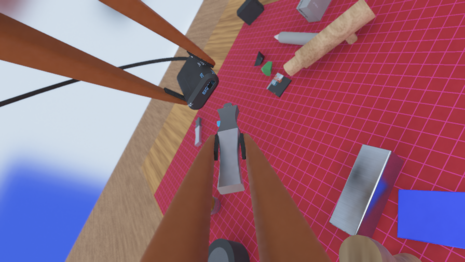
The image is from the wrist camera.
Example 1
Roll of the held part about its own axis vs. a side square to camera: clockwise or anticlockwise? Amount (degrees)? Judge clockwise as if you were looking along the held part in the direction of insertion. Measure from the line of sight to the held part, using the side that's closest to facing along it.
Unclear from this view: probably between 11 degrees clockwise and 21 degrees anticlockwise. A closer look or another angle would help.
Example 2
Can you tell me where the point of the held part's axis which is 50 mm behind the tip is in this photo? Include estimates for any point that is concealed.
(230, 171)
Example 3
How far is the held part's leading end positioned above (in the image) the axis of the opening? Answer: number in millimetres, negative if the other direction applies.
-5
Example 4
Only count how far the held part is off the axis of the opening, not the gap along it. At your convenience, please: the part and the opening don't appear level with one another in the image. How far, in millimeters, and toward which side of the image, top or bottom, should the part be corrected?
Toward the top, 5 mm
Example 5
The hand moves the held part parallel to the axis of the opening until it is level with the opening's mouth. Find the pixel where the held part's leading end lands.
(218, 90)
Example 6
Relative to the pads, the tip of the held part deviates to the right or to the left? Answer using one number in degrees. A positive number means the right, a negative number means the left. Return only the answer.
0
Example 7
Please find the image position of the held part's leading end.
(228, 103)
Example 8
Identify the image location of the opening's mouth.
(211, 84)
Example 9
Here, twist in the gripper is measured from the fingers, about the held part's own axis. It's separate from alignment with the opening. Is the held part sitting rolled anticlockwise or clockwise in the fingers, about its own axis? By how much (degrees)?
Hard to tell from this view: probably between 1 degree clockwise and 31 degrees anticlockwise. I'd look again from closer, or from another side.
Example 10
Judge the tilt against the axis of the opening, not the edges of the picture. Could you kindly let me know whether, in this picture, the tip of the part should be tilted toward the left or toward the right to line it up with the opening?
The tip should be tilted toward the left.
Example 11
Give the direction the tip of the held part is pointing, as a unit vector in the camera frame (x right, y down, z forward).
[-0.04, -0.72, 0.69]
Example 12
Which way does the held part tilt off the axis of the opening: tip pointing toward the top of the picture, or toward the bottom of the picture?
up
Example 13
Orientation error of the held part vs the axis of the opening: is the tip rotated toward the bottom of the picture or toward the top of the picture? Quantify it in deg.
up, 11 degrees
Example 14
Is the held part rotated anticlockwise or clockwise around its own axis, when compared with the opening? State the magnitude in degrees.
Unclear from this view: somewhere between 51 degrees clockwise and 19 degrees clockwise. I'd look again from closer, or from another side.
